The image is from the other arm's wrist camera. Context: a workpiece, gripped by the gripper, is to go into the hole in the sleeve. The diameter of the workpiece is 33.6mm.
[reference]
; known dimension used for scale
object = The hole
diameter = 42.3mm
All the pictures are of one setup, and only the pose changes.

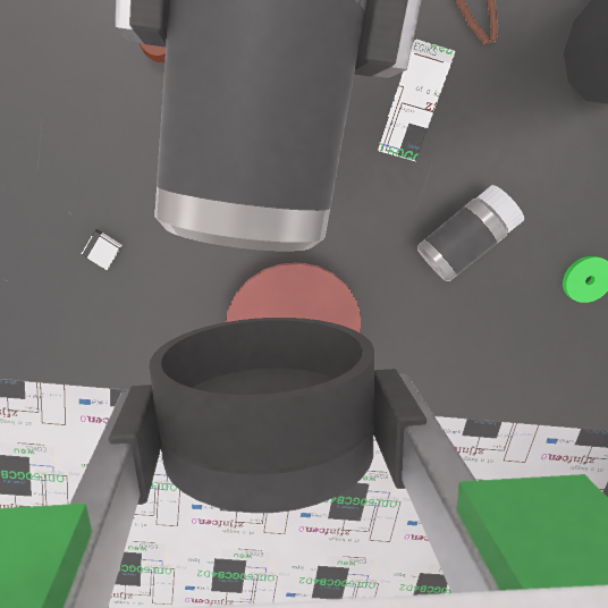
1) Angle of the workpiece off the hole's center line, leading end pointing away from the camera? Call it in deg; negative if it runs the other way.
0

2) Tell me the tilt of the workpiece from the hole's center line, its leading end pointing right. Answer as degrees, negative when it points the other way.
-11

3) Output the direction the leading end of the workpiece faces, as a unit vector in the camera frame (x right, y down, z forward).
[-0.12, 0.93, 0.33]

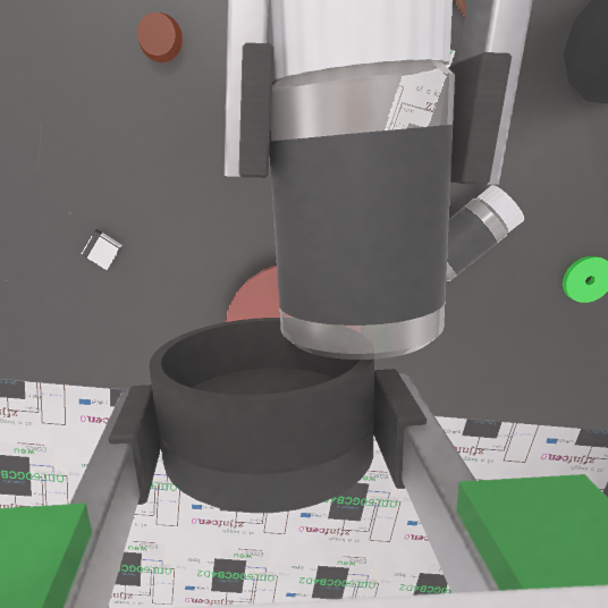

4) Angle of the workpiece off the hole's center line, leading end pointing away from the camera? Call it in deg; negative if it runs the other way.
0

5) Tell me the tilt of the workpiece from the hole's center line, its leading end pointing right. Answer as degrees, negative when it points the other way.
+1

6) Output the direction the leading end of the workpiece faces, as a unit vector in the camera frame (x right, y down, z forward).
[0.09, 0.94, 0.34]

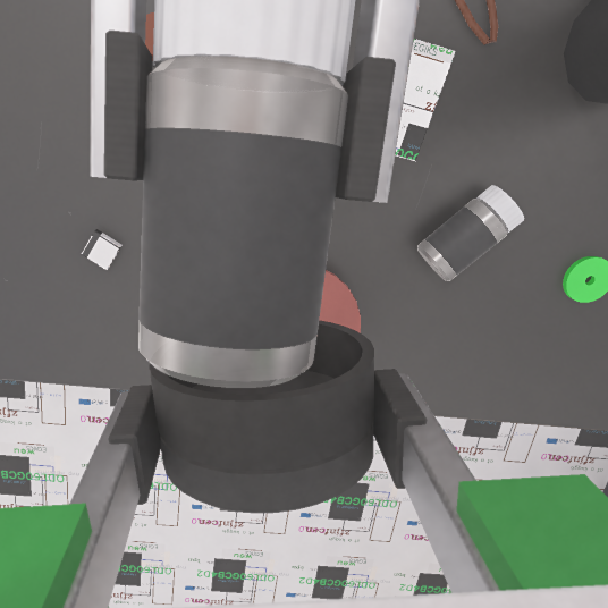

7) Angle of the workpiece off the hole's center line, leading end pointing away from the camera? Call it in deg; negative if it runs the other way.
-3

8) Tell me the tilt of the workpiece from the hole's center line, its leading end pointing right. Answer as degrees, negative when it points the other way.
-9

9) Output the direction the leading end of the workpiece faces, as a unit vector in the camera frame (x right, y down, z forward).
[-0.09, 0.95, 0.29]

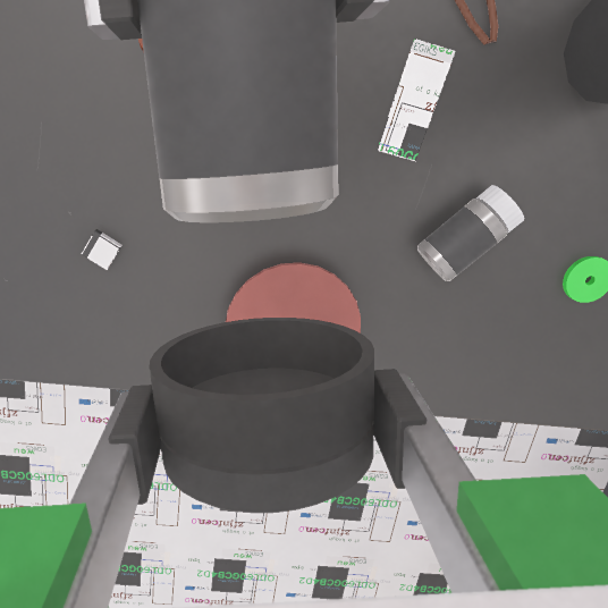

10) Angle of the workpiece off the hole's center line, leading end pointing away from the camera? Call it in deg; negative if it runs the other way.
0

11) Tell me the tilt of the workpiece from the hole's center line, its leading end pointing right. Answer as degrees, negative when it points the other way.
0

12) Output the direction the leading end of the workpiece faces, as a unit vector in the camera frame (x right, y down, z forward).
[0.08, 0.94, 0.34]

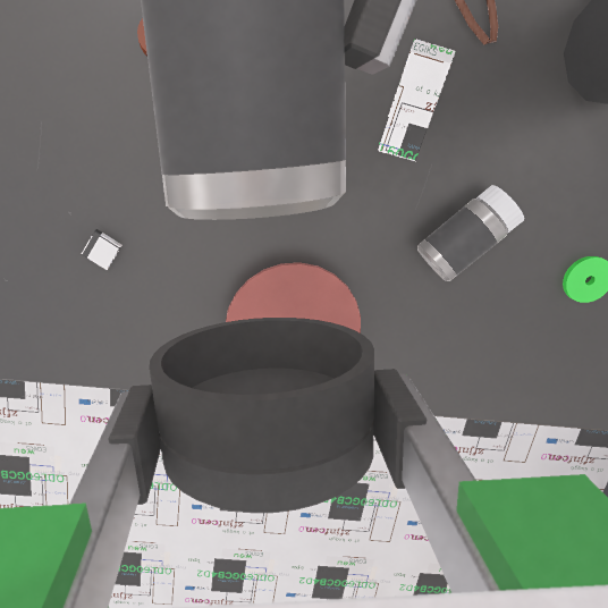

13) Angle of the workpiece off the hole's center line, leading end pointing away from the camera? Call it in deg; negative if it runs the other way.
0

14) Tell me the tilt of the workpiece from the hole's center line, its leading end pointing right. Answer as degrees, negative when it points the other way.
0

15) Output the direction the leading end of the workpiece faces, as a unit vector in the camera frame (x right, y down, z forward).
[0.08, 0.94, 0.34]
